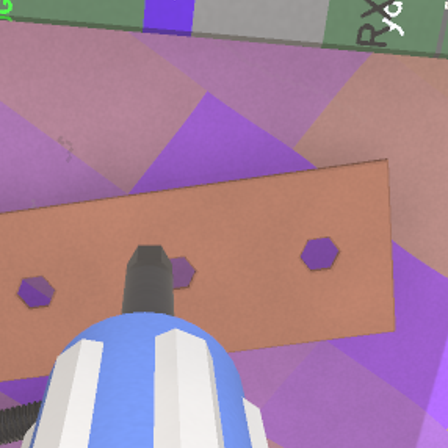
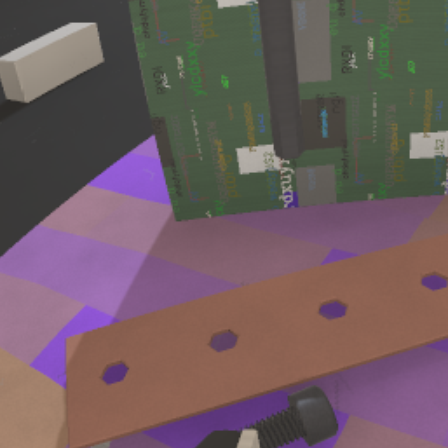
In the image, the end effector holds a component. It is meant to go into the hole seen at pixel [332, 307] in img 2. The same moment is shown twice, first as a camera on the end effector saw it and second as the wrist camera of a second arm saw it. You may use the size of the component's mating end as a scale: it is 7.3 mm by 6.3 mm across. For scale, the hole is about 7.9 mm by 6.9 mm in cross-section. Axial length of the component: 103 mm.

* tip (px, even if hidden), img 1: (149,263)
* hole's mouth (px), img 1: (176,274)
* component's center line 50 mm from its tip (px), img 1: (145,387)
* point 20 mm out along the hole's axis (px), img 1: (179,316)
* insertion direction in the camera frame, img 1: [0.01, -0.42, 0.91]
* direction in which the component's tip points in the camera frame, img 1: [0.02, -0.33, 0.94]
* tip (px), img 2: (290,154)
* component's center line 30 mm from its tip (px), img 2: (277,31)
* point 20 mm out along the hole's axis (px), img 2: (328,246)
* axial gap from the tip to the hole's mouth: 36.1 mm
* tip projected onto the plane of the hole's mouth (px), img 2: (302,269)
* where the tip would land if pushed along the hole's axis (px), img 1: (149,194)
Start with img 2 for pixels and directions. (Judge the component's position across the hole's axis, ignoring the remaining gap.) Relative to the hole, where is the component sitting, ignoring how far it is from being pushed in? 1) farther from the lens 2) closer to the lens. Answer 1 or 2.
1
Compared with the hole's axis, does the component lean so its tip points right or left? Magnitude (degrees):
right, 1°
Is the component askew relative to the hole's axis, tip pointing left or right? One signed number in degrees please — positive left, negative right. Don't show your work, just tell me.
-1
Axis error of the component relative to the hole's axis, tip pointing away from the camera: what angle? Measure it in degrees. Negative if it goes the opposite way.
-6
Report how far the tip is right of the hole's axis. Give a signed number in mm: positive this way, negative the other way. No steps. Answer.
-7.0
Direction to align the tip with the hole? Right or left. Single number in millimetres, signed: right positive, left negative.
7.0
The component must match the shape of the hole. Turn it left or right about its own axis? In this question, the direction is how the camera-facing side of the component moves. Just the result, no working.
right
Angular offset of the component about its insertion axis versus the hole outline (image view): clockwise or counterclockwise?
clockwise
